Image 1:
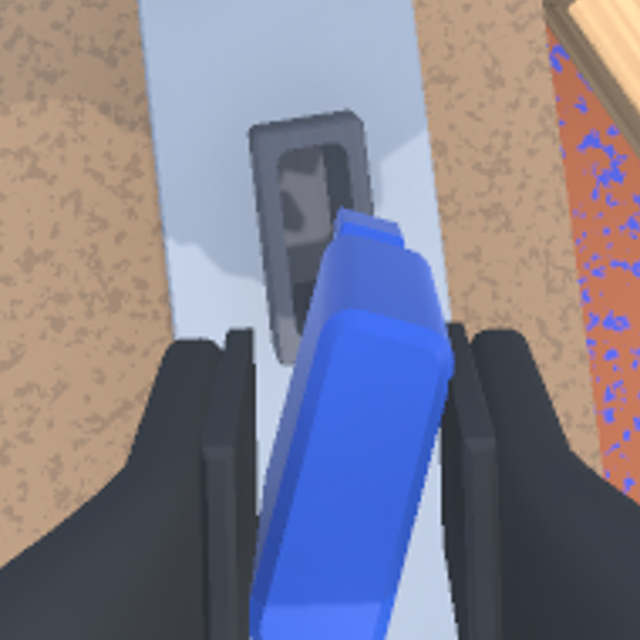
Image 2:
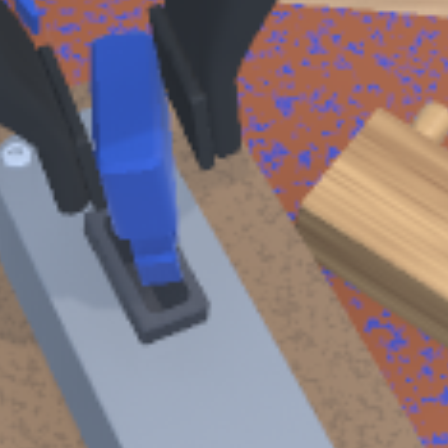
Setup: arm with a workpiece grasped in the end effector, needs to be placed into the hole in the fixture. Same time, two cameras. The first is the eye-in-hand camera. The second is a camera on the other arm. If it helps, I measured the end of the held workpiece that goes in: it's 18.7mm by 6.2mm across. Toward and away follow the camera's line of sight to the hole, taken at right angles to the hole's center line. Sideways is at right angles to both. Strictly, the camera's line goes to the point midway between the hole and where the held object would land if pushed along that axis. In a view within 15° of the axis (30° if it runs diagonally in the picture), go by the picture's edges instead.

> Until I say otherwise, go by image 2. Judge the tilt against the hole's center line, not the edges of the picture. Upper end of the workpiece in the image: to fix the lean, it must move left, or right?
right
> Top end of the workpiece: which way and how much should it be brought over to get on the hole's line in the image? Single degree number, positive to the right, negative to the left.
10°
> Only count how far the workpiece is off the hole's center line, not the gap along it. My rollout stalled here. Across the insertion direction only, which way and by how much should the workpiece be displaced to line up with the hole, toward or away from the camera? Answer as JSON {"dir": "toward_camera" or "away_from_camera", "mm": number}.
{"dir": "away_from_camera", "mm": 2.3}
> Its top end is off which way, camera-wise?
Toward the camera.
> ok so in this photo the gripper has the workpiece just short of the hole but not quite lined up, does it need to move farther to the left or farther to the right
farther to the left
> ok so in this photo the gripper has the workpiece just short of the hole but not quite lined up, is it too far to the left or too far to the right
too far to the right
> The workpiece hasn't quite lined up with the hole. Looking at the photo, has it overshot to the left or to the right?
It has overshot to the right.
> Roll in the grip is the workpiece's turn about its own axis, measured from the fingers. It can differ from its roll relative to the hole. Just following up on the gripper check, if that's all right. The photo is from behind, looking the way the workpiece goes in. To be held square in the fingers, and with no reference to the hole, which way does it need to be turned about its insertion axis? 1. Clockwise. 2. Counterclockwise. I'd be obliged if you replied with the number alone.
2
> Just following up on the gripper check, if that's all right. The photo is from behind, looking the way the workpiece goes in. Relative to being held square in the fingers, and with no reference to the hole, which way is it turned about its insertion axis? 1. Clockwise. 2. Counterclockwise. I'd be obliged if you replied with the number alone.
1
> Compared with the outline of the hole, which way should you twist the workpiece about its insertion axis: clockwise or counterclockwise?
Twist it counterclockwise.
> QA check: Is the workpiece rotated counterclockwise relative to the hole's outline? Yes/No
No
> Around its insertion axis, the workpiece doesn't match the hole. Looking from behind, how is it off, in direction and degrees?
Clockwise by 22°
